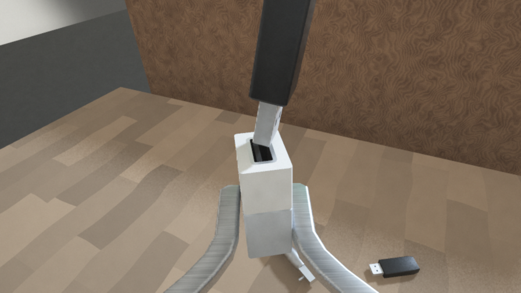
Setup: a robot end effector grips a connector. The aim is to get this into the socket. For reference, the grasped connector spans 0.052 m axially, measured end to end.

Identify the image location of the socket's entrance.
(260, 149)
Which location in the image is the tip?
(265, 136)
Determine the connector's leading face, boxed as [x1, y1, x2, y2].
[251, 125, 277, 147]
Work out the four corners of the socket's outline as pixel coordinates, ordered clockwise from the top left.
(249, 139), (266, 137), (273, 160), (254, 162)
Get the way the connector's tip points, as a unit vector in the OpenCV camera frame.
[-0.17, 0.87, 0.46]
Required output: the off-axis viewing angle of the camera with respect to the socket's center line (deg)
59.1°
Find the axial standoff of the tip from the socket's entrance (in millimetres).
3.2 mm
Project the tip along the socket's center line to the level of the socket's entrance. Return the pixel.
(266, 146)
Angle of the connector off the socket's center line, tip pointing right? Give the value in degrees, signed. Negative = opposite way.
-12.8
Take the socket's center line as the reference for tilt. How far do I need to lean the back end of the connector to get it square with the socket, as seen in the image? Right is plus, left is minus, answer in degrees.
-12.8°
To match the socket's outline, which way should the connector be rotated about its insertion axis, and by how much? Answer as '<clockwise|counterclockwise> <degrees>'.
counterclockwise 21.2
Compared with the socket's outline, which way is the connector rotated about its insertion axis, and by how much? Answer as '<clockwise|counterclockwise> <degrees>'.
clockwise 21.2
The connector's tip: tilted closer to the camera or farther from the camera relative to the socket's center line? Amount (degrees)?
closer, 2.1°
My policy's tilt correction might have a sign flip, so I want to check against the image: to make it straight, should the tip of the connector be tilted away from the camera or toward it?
The tip should be tilted away from the camera.
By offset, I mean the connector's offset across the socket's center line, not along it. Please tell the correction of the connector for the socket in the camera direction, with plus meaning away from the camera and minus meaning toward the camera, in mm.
-1.4 mm
